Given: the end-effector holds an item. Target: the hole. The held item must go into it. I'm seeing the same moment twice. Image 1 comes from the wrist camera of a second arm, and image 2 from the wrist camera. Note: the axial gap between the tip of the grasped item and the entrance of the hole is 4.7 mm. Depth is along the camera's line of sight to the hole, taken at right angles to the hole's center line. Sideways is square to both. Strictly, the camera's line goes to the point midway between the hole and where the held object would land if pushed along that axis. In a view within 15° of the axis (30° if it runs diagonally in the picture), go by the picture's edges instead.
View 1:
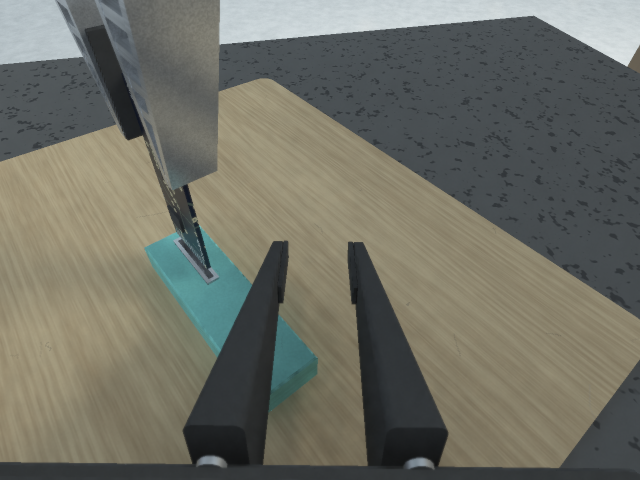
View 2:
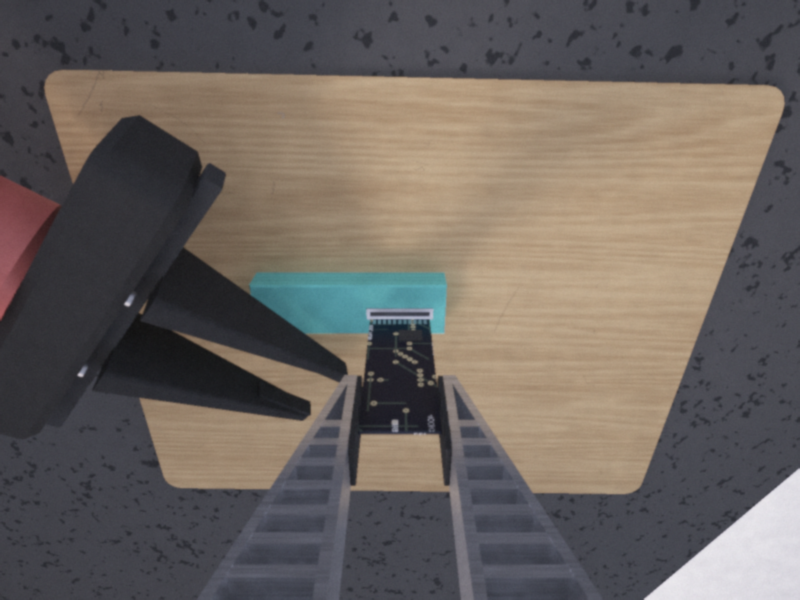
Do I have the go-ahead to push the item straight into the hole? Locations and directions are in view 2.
Yes. It's lined up and straight, so push it straight in.
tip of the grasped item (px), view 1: [193, 249]
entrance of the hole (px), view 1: [195, 257]
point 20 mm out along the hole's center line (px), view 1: [183, 219]
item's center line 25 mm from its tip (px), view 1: [176, 197]
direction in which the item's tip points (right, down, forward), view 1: [-0.02, 0.68, 0.73]
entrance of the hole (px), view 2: [399, 314]
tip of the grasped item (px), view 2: [399, 320]
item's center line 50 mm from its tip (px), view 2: [399, 404]
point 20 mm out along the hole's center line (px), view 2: [399, 341]
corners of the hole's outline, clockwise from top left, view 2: [369, 312], [429, 312], [429, 316], [370, 316]
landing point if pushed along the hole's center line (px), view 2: [399, 314]
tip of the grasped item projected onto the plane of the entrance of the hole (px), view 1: [195, 257]
